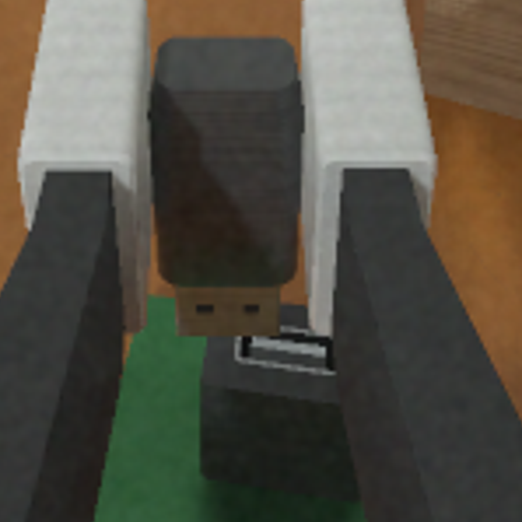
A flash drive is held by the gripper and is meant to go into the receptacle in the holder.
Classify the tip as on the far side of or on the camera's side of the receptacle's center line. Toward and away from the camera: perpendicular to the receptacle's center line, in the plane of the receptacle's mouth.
Camera's side
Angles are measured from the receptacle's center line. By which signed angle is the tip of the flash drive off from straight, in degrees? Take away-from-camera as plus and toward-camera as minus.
+9°
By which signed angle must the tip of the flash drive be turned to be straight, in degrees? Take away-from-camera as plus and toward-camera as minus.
-9°
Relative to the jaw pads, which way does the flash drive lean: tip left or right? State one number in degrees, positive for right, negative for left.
0
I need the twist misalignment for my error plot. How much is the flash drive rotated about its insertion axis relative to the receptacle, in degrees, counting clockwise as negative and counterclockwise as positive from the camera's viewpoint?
8°
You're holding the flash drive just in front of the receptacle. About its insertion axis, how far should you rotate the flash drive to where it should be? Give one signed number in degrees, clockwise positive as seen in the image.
+8°
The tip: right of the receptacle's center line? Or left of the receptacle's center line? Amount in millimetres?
7 mm left
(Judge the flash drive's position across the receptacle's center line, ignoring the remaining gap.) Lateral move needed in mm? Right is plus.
7 mm
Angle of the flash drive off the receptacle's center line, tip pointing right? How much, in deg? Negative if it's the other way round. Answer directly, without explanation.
0
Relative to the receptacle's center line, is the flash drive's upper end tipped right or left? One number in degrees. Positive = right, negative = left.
0
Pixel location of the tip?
[227, 319]
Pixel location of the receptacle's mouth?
[288, 348]
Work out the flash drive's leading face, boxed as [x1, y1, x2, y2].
[176, 301, 279, 338]
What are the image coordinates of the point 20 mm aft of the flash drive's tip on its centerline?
[226, 210]
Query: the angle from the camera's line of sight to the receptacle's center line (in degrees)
39
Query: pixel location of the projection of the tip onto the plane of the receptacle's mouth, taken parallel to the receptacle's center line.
[226, 395]
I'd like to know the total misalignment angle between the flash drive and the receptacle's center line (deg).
9
